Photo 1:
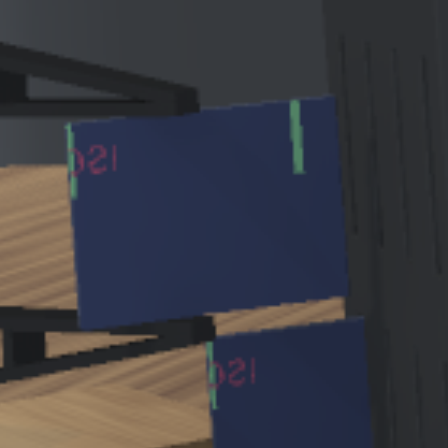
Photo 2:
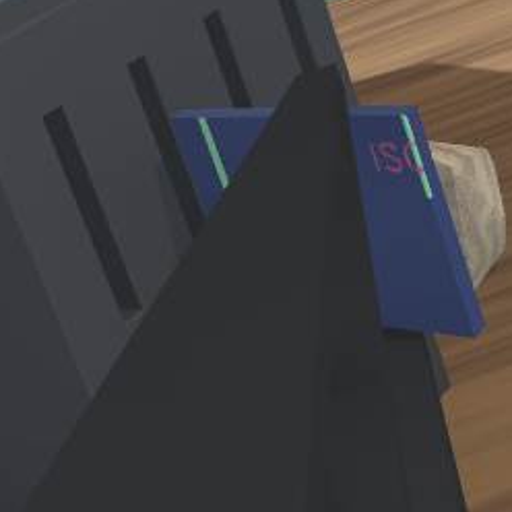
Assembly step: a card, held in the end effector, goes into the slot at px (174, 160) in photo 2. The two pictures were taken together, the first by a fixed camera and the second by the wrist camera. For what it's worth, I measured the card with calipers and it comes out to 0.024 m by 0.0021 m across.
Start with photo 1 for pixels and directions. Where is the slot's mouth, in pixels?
(373, 145)
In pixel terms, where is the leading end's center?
(341, 195)
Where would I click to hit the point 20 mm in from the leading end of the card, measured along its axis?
(175, 214)
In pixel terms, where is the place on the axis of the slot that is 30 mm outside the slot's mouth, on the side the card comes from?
(123, 173)
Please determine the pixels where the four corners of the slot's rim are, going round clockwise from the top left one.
(363, 41), (368, 43), (383, 249), (377, 246)
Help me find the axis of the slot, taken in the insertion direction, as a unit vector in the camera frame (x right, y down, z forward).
[0.93, -0.07, 0.35]
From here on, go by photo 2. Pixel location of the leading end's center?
(211, 210)
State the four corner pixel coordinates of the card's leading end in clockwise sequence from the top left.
(168, 117), (181, 109), (251, 298), (240, 308)
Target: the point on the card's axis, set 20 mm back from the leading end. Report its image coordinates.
(349, 218)
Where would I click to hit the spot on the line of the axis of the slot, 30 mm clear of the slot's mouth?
(385, 164)
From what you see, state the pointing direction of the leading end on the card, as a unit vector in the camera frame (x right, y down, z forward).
[-0.72, 0.04, 0.70]
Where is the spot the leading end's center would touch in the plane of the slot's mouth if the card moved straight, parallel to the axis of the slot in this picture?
(185, 209)
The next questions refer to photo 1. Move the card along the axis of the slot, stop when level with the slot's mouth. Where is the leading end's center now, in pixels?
(374, 191)
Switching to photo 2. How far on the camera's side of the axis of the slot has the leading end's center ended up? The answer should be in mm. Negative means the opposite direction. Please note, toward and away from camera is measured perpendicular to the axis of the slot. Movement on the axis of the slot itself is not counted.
-2.0
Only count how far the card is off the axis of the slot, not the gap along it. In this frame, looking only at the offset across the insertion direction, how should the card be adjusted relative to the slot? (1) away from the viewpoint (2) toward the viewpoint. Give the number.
2
